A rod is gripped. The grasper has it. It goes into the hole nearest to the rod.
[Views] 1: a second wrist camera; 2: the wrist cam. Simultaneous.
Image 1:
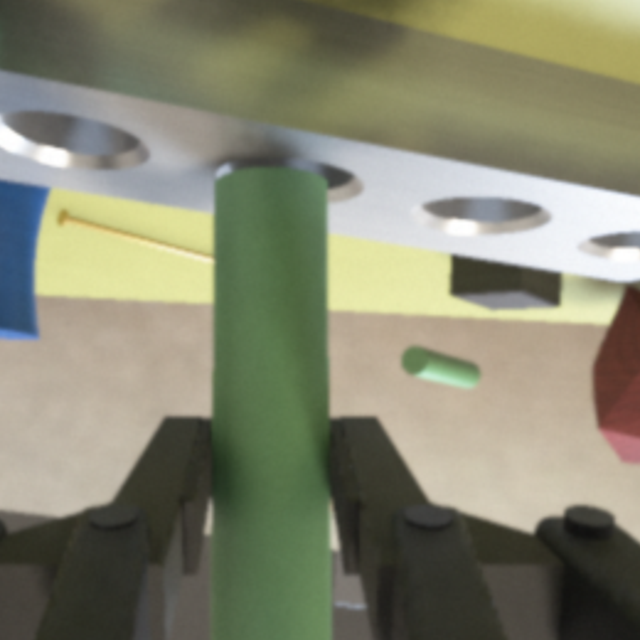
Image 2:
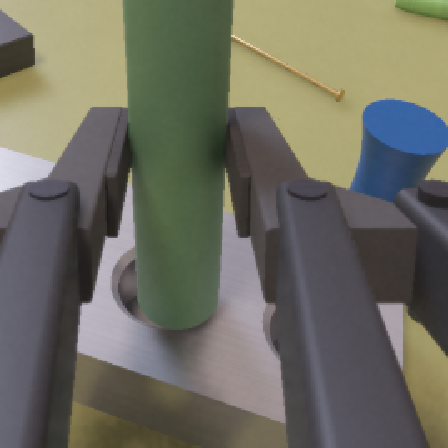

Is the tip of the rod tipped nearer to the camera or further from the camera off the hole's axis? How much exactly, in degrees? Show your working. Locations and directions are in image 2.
If it were straight, the rod would be seen about 38° from end-on
It's seen about 38° from end-on
Its tail end leans 38 - 38 = 0°
=> 0°
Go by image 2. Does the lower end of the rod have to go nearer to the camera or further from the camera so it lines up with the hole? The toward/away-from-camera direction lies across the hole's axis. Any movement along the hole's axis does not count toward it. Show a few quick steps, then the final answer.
Image 2: tip at [178, 293], hole at [164, 282]
Image 1: tip at [270, 185], hole at [290, 182]
Let g be the gap along the axis, d the offset away from image 2's camera, and s the offset to the right in image 2
s ≈ 3.1 mm
In image 2 it looks -1.8 mm out along the axis: 0.62 g + 0.78 d - 0.01 s = -1.8
In image 1 it looks 0.6 mm out along the axis: 0.95 g + 0.3 d - 0.03 s = 0.6
Solving: g = 1.9 mm, d = -3.8 mm
=> Further
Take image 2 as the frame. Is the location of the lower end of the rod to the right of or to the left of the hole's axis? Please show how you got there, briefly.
Tip at [178, 293], hole at [164, 282]
Gap along the axis ≈ 1.9 mm
Pushed straight in, it lands at [177, 299]
Its miss has a component of 15.4 px to the right
Scale that way ≈ 4.91 px/mm
Offset = 15.4 / 4.91 = 3.1 mm
=> Right
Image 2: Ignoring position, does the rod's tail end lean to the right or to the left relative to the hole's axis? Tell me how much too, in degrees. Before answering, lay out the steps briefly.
Tip at [178, 293]
50 mm back along its center line: [178, 89]
If it were straight, that would be at [205, 90]
The difference has a component of 27.1 px to the left
At about 6.26 px/mm, that's 27.1 / 6.26 = 4.3 mm
Its tail end leans asin(4.3 / 50) = 5° that way, so its tip points to the right
=> 5° left
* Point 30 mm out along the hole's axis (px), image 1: [272, 384]
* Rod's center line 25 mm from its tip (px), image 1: [270, 359]
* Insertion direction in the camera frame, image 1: [0.09, -0.99, 0.11]
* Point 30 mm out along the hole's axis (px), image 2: [176, 173]
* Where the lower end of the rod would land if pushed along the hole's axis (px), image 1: [271, 172]
